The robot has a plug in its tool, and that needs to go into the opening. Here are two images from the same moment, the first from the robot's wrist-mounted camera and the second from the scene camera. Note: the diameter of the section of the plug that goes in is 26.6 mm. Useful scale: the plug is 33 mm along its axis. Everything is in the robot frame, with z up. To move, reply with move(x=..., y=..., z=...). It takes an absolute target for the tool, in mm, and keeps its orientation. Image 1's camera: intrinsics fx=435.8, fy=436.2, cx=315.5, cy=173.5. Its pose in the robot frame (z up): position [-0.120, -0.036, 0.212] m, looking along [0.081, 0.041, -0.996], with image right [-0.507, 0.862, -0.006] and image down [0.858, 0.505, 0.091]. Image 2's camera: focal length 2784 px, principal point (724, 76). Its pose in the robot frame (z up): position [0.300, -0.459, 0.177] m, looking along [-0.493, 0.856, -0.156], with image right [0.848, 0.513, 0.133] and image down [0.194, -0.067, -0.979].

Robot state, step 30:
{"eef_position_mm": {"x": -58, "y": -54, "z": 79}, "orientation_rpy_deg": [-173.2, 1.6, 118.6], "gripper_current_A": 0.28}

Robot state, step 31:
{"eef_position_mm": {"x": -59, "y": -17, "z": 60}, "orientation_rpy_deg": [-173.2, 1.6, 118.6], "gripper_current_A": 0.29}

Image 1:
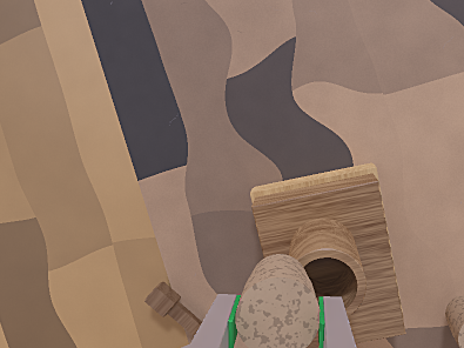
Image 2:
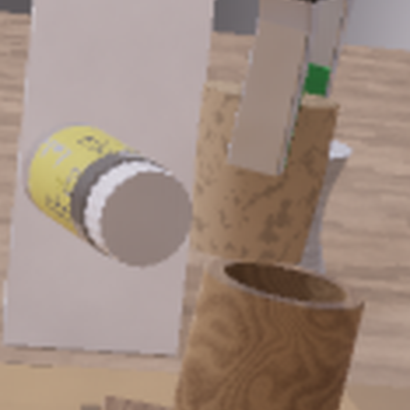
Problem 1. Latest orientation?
[-173.2, 1.6, 118.6]
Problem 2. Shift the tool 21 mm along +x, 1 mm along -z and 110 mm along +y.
move(x=-38, y=93, z=59)
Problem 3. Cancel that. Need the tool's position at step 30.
{"x": -58, "y": -54, "z": 79}
